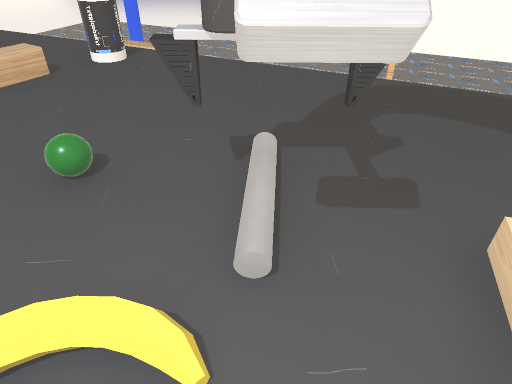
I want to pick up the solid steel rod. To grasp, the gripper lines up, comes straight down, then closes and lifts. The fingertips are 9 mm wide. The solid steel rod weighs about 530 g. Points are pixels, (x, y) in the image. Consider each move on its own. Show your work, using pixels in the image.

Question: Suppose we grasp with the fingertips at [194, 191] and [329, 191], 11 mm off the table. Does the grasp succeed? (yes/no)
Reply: Way in: clear.
The fingers overlap it by 13 mm from their tips.
Width at the pads: 24 mm
Once gripped, the pads press on it about 5° from head-on.
Weight: about 530 g
Center of mass: [260, 190], 1 mm horizontally from the middle of where it's gripped
The pads can hold that.
Answer: yes

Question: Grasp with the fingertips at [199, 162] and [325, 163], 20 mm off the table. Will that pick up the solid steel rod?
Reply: Way in: clear.
The fingers overlap it by 4 mm from their tips.
They meet a corner or a slope.
That's too steep for friction to hold.
Answer: No

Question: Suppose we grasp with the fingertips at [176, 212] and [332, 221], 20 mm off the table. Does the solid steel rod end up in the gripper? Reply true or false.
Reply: Way in: clear.
The fingers overlap it by 3 mm from their tips.
They meet a corner or a slope.
That's too steep for friction to hold.
Answer: false
